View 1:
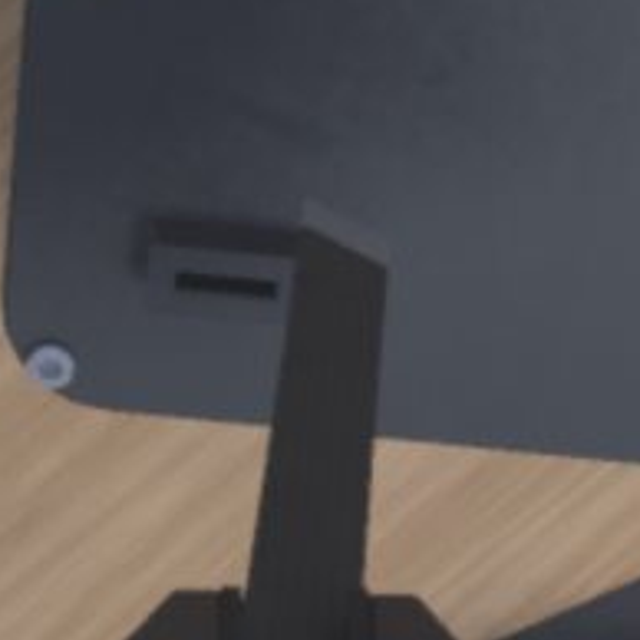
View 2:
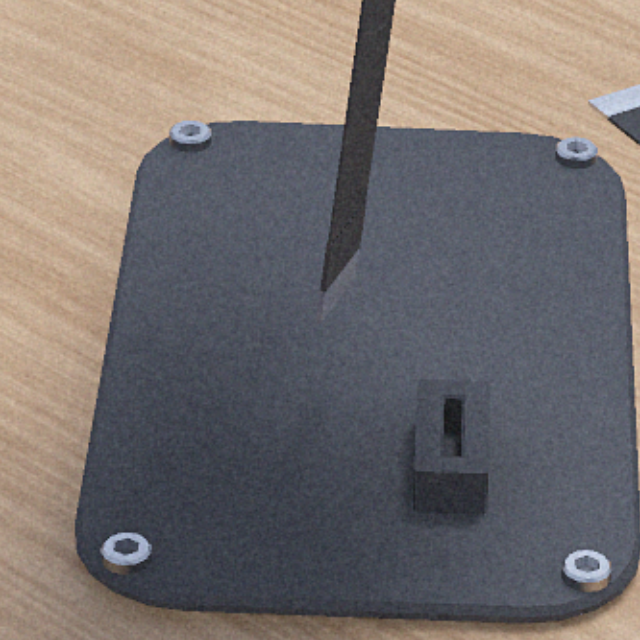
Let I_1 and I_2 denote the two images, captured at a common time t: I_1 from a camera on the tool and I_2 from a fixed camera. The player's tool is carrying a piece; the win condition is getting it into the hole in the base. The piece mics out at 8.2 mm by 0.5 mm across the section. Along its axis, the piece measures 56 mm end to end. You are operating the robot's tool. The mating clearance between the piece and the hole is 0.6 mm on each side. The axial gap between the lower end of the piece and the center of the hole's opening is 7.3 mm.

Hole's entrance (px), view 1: (225, 286)
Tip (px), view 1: (347, 221)
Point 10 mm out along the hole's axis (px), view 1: (219, 348)
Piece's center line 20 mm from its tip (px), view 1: (330, 371)
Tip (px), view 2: (335, 300)
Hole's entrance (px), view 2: (452, 425)
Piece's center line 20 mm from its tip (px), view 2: (358, 139)
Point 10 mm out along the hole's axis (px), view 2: (456, 342)
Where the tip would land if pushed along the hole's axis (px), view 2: (334, 359)
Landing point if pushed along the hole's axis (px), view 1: (345, 181)
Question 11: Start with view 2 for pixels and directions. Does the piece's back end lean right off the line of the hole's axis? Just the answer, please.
Yes
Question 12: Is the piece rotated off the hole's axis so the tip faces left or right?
Left
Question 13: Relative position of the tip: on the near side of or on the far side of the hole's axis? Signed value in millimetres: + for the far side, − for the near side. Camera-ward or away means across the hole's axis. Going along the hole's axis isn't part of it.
+10.2
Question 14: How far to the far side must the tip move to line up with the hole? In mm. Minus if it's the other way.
-10.2
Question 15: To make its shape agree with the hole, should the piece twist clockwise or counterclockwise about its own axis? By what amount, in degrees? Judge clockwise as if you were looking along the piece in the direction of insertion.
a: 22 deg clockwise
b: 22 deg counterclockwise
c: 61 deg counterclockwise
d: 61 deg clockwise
b
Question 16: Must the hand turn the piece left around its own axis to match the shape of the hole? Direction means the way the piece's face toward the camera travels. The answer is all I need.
No
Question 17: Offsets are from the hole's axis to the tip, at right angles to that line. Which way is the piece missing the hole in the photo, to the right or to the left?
It's missing it to the left.
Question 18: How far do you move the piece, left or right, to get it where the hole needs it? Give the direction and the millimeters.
11.9 mm right
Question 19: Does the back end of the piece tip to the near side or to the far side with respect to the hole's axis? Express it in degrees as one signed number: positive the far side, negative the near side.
-5
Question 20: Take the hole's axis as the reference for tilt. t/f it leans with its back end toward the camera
true
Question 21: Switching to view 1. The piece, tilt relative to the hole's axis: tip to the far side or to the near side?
Near side
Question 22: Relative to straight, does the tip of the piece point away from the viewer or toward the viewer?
toward
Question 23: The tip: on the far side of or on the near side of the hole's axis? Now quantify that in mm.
11.1 mm to the near side
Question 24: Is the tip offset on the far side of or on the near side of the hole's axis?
Near side
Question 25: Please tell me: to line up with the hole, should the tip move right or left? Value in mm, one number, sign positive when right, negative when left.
-11.0
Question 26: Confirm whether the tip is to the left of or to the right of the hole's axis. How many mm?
11.0 mm right
